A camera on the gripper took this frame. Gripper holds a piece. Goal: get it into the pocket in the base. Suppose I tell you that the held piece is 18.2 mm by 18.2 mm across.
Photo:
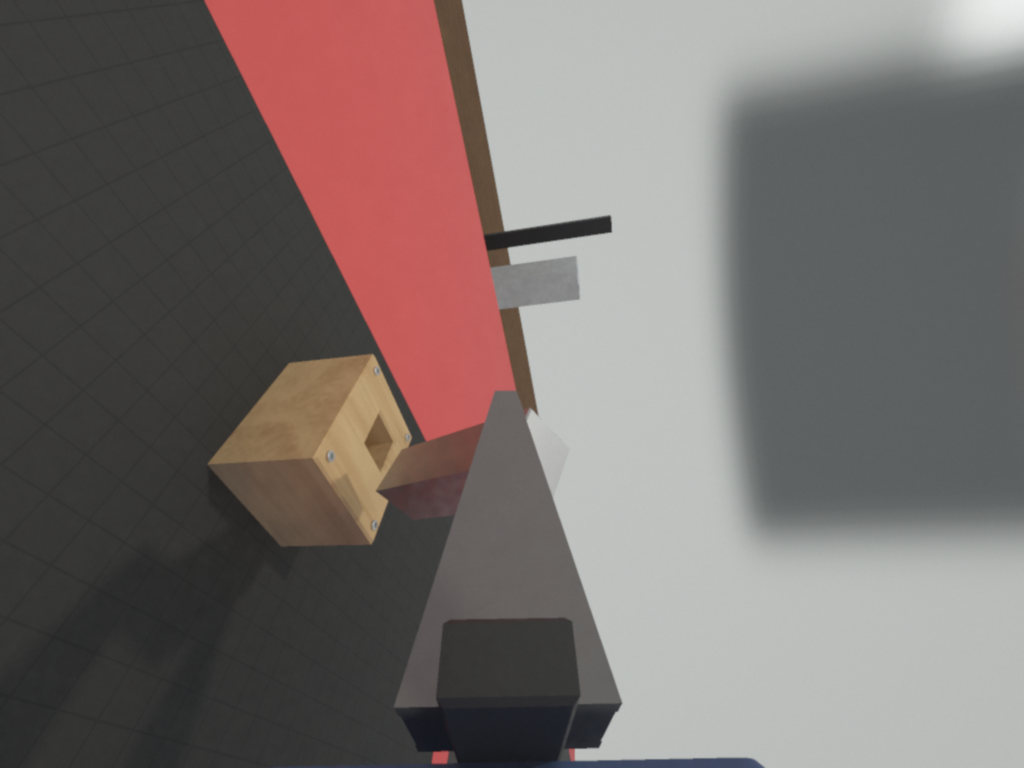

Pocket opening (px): (381, 442)
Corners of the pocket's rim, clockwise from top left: (380, 412), (395, 441), (382, 473), (365, 443)
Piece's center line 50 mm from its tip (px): (497, 464)
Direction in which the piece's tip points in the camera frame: [-0.69, 0.27, 0.68]
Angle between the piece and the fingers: 69°
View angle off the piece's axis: 31°
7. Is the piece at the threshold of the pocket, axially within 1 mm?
No
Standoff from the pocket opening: 25 mm
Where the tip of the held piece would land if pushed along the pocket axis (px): (346, 487)
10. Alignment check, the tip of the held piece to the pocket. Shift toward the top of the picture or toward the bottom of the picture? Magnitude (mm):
Up, 17 mm
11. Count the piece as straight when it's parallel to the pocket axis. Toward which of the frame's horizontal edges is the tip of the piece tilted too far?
Toward the bottom edge
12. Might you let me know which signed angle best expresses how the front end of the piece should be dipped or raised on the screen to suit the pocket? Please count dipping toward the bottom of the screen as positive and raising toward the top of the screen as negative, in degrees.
-7°
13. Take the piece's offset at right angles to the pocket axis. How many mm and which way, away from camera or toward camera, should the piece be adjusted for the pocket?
28 mm away from the camera.
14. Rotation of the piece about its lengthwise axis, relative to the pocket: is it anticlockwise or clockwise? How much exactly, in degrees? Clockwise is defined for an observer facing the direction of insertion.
Anticlockwise, 1°
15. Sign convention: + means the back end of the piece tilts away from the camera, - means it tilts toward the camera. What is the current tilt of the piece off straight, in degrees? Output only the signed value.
-34
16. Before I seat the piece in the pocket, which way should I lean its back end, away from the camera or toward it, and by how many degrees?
Away from the camera, by 34 degrees.
